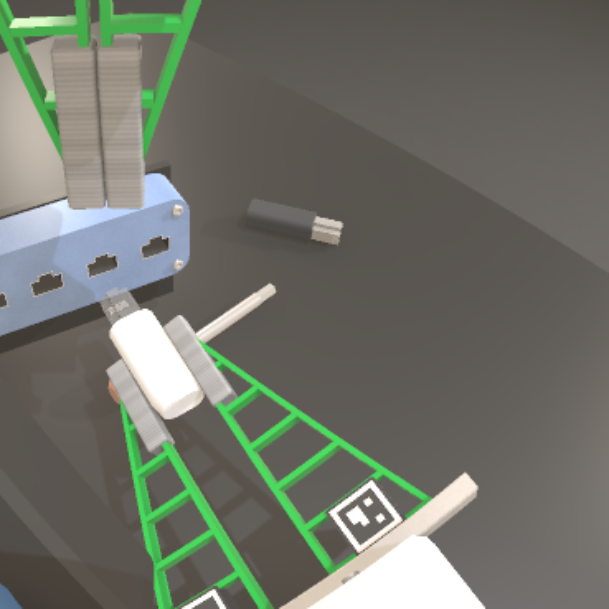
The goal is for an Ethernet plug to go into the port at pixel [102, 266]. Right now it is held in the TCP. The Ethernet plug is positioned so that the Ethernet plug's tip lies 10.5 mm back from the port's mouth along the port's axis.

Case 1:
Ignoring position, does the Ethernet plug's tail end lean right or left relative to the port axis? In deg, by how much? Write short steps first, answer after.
Leading end at [114, 298]
50 mm back along its center line: [175, 393]
If it were straight, that would be at [171, 395]
The difference has a component of 5.3 px right
At about 2.94 px/mm, that's 5.3 / 2.94 = 1.8 mm
Its tail end leans asin(1.8 / 50) = 2° that way, so its leading end points left
Final answer: Right, 2 degrees
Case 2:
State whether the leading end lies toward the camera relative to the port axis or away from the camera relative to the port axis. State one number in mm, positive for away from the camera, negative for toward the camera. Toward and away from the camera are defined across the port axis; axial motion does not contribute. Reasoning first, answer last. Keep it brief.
Leading end at [114, 298], port at [102, 266]
Gap along the axis ≈ 10.5 mm
Pushed straight in, it lands at [104, 280]
Its miss has a component of 13.3 px away from the camera
Scale that way ≈ 1.72 px/mm
Offset = 13.3 / 1.72 = 7.7 mm
Final answer: 7.7
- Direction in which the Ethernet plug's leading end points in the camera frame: [-0.50, -0.57, 0.65]
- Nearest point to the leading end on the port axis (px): [112, 283]
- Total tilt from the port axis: 2 degrees
